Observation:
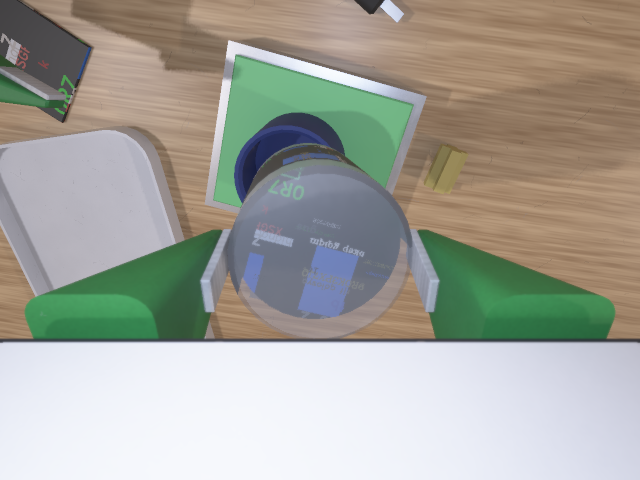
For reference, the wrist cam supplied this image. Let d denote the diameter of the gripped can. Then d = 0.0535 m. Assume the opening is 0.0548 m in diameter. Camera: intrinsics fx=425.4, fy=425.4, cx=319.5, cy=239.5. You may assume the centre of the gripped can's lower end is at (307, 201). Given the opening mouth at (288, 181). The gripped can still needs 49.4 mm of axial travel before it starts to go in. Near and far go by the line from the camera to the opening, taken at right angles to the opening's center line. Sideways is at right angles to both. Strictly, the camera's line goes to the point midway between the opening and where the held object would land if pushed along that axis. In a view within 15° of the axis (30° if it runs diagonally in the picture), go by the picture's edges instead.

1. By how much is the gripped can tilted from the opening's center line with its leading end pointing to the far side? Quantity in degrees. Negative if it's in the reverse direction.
11.1

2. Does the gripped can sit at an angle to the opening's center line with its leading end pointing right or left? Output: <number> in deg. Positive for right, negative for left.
-5.4

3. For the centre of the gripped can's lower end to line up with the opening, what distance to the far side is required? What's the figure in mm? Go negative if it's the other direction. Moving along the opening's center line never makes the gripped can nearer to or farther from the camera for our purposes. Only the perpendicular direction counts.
12.2
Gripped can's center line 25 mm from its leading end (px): (311, 214)
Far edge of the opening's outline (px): (272, 220)
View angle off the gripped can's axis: 12.3°
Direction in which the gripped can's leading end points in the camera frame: [-0.08, -0.29, 0.95]
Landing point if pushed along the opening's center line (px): (317, 171)
